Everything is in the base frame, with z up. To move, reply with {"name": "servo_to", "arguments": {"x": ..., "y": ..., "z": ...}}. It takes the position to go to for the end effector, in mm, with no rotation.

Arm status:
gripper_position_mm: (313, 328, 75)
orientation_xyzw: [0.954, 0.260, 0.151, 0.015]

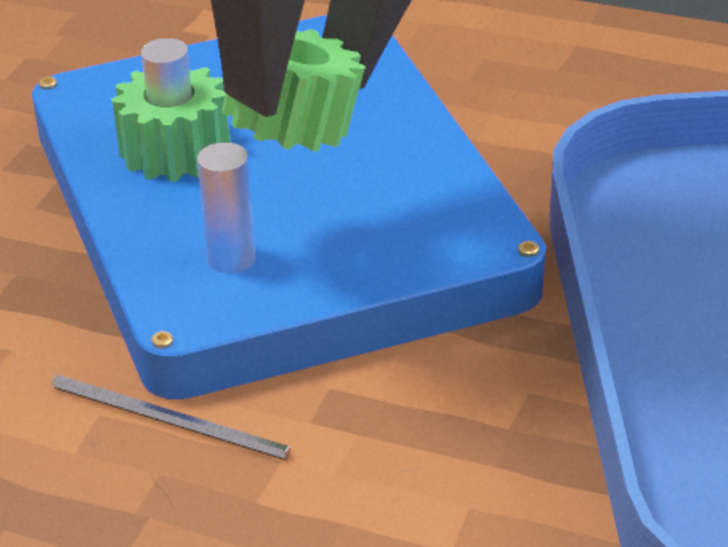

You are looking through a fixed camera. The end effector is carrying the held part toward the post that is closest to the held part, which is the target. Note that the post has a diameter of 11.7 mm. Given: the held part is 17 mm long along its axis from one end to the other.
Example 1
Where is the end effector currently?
(313, 328, 75)
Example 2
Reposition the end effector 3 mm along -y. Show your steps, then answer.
Now at (313, 328, 75)
Move by (0, -3, 0)
x: 313 + 0 = 313
y: 328 - 3 = 325
z: 75 + 0 = 75
Final answer: {"name": "servo_to", "arguments": {"x": 313, "y": 325, "z": 75}}
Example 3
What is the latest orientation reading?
[0.954, 0.260, 0.151, 0.015]
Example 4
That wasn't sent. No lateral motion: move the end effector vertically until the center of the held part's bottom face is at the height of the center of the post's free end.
{"name": "servo_to", "arguments": {"x": 313, "y": 328, "z": 69}}
